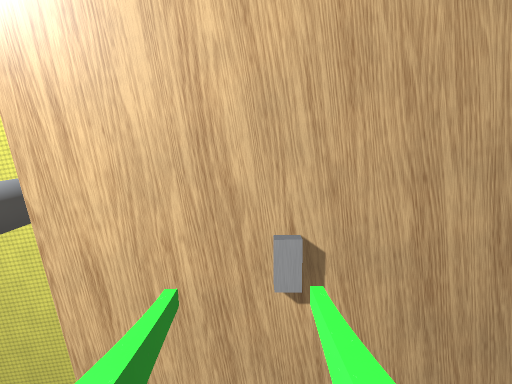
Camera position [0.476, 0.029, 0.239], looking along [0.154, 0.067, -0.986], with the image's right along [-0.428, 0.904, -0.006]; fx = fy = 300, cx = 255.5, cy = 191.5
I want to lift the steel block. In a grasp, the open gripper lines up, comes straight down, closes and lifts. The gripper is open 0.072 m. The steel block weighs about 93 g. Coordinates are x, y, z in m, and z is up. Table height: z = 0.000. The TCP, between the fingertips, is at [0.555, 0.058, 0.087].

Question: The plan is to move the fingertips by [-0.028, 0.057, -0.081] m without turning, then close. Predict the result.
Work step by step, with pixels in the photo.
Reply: Open fingertips: [282, 244] and [370, 242]
Their height above the table: 0.006 m
Way in: a finger hits the steel block at [275, 252].
Answer: A finger hits the steel block on the way in.

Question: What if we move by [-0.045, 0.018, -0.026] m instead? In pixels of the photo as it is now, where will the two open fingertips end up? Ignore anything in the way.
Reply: [243, 226] and [361, 223]

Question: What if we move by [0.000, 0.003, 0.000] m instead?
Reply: [183, 299] and [314, 296]

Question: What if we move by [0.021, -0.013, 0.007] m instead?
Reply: [136, 326] and [271, 324]

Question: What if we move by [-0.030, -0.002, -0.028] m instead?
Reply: [205, 232] and [320, 229]

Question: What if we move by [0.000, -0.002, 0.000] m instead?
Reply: [175, 295] and [307, 293]

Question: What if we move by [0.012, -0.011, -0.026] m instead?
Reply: [165, 284] and [279, 282]

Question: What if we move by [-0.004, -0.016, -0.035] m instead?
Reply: [172, 254] and [282, 252]
